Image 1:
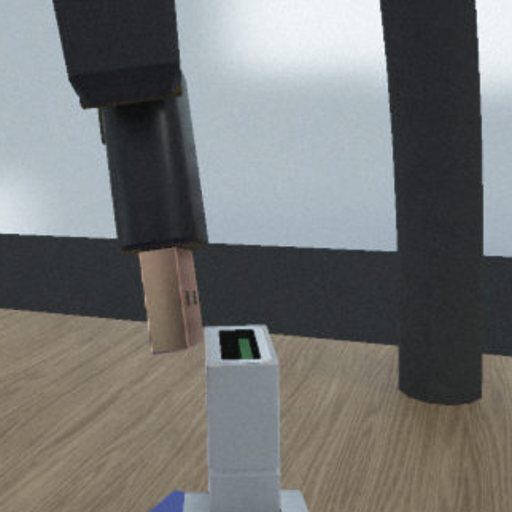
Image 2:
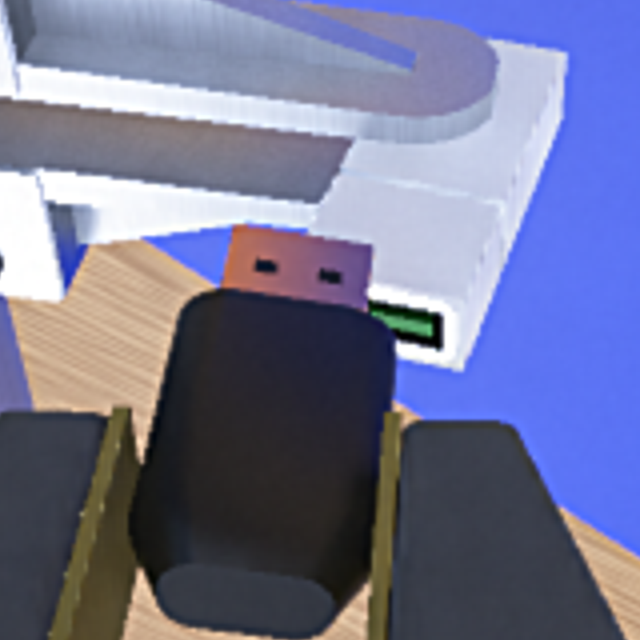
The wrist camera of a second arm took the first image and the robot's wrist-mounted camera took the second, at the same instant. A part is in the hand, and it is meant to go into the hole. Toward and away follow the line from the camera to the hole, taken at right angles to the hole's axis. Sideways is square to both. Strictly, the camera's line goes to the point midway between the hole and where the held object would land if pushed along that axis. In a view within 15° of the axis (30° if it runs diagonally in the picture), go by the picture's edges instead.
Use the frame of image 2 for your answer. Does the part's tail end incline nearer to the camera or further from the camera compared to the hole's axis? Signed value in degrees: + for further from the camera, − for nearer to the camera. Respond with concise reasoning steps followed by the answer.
If it were straight, the part would be seen about 46° from end-on
It's seen about 36° from end-on
Its tail end leans 46 - 36 = 10° nearer to the camera, so its leading end points further from the camera
Final answer: -10

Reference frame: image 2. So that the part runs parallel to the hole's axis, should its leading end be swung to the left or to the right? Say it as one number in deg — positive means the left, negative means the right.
-11

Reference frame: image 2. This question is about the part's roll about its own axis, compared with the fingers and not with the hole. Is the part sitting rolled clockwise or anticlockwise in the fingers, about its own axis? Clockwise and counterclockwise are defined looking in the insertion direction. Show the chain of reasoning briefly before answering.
Across its leading end, its midline runs from [231, 242] to [371, 264]
Square in the fingers, that would run from [231, 251] to [371, 255]
So it's rolled about 9° clockwise
Final answer: clockwise

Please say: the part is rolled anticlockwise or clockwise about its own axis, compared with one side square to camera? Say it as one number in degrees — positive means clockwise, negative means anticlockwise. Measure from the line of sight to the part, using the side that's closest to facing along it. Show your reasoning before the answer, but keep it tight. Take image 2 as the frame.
Across its leading end, its midline runs from [231, 242] to [371, 264]
Square to the camera, that would run from [231, 241] to [371, 265]
So it's rolled about 1° anticlockwise
Final answer: -1

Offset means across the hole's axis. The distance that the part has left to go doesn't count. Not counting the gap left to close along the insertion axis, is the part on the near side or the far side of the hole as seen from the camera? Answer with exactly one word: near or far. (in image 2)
near

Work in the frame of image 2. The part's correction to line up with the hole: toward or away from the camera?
Away

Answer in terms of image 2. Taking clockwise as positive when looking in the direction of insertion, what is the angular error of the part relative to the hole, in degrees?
8°
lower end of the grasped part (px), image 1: [179, 347]
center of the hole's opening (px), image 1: [238, 343]
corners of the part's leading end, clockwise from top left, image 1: [151, 354], [171, 345], [204, 341], [189, 349]
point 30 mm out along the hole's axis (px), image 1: [233, 112]
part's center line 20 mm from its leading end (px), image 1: [158, 186]
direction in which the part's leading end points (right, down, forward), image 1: [0.14, 0.98, -0.13]
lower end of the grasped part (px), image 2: [301, 253]
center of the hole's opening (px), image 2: [377, 318]
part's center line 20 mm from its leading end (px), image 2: [277, 405]
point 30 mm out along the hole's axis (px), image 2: [259, 577]
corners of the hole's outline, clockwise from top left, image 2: [309, 283], [444, 312], [444, 352], [312, 323]
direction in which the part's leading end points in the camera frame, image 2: [0.01, -0.67, 0.75]
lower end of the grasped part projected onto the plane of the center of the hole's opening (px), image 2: [308, 240]
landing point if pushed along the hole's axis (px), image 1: [180, 361]
